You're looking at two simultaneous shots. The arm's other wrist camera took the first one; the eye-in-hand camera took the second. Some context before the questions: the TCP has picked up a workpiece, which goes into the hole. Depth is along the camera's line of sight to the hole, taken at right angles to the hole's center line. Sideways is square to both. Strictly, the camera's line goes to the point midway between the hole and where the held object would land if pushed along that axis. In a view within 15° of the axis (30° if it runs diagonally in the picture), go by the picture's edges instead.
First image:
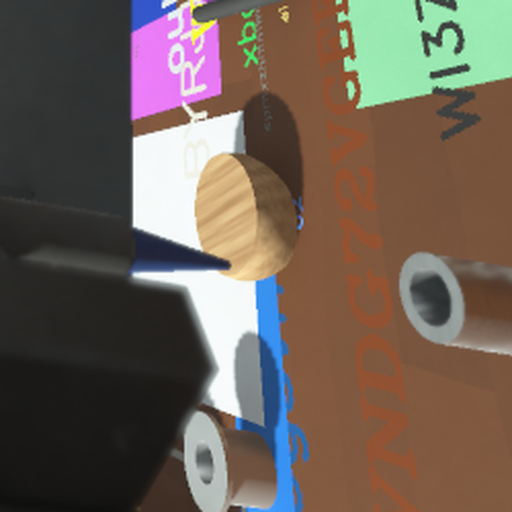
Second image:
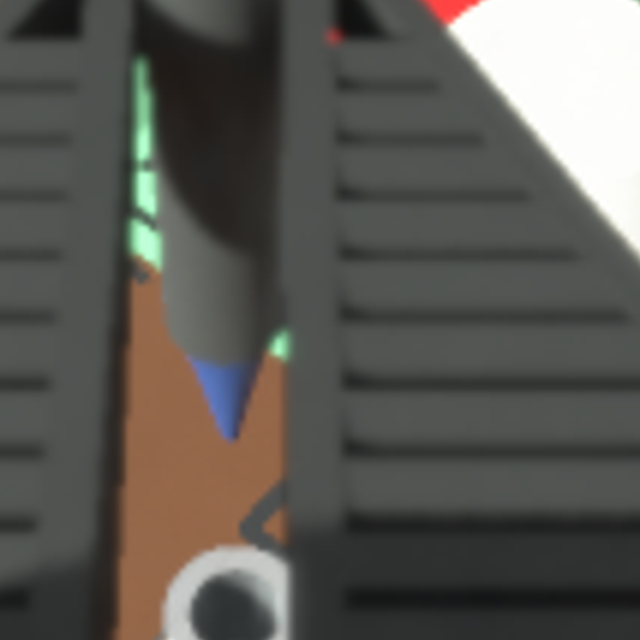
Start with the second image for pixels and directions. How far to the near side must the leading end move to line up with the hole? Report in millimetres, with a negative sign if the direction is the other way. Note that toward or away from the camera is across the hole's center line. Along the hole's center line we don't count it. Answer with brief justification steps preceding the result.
The second image: leading end at (230, 433), hole at (235, 612)
The first image: leading end at (228, 265), hole at (430, 296)
Let g be the gap along the axis, d the offset away from the second image's camera, and s the offset to the right in the second image
s ≈ 0.2 mm
In the second image it looks 12.2 mm out along the axis: 0.39 g + 0.92 d = 12.2
In the first image it looks 23.9 mm out along the axis: 0.74 g + 0.48 d - 0.46 s = 23.9
Solving: g = 32.9 mm, d = -0.7 mm
=> -0.7
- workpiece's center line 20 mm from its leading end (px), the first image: (96, 243)
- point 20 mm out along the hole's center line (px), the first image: (306, 276)
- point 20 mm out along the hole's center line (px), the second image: (230, 505)
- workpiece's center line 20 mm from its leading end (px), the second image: (224, 284)
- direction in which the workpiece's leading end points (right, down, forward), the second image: [0.00, 0.63, 0.78]
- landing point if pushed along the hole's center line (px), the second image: (238, 619)
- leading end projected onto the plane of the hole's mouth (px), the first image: (433, 299)
